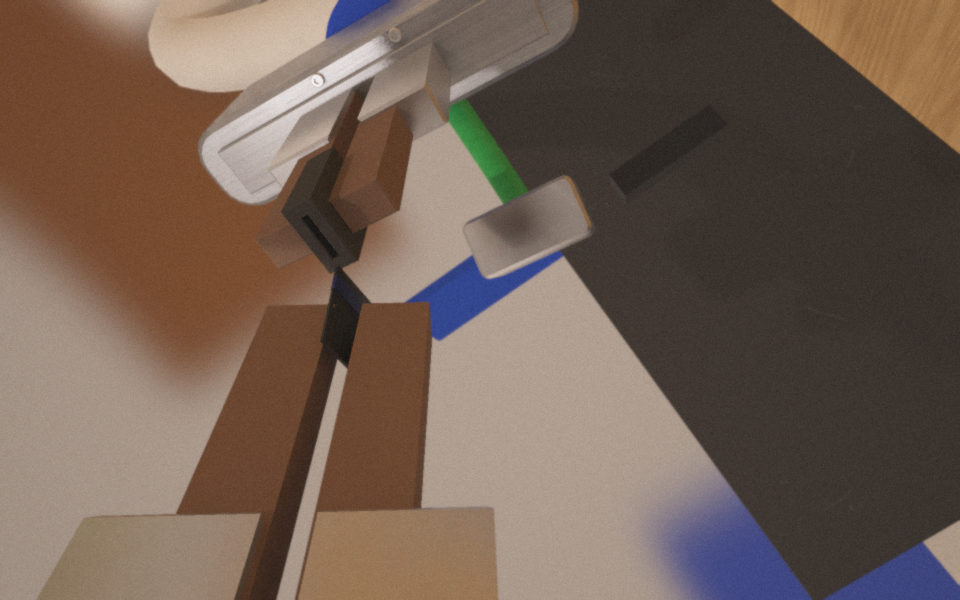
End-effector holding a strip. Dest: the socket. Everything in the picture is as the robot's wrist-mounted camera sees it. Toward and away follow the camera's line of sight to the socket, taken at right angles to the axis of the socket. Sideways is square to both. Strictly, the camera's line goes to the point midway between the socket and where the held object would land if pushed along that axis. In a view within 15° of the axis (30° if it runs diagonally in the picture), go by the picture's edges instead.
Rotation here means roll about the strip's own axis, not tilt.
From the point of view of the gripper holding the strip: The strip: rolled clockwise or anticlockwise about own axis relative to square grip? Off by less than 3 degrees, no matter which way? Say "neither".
Anticlockwise

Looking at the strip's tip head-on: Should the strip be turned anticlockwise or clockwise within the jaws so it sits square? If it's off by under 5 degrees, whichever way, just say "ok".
Anticlockwise

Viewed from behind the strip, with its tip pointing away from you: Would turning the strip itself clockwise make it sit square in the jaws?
Yes
